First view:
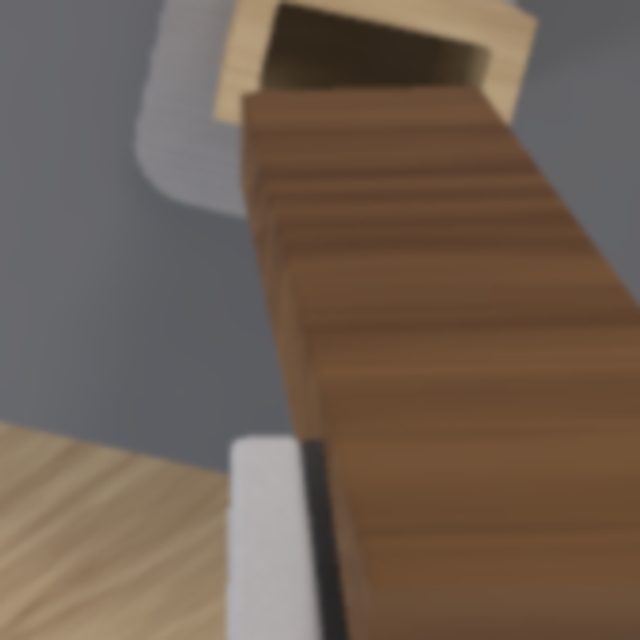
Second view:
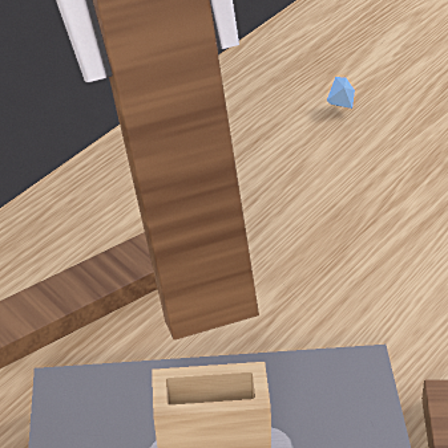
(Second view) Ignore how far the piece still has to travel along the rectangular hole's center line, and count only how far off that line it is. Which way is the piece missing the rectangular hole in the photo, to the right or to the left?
It's missing it to the right.
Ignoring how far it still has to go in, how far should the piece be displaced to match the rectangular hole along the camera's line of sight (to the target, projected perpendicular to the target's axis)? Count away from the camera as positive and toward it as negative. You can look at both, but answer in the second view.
-6 mm
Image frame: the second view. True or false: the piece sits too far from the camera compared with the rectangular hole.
True
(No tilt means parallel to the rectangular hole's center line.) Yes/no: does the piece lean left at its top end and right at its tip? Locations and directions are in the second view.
yes
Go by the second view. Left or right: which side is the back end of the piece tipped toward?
Left
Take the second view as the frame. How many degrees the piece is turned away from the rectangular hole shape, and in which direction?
13.3° counterclockwise
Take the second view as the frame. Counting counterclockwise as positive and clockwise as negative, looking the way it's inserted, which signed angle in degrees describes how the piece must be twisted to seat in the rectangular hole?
-13.3°
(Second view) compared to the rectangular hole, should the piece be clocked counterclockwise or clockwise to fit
clockwise
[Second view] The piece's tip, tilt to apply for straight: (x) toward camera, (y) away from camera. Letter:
y
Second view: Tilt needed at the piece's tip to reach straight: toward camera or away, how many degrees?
Away, 7.0°
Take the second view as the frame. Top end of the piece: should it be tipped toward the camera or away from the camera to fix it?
toward
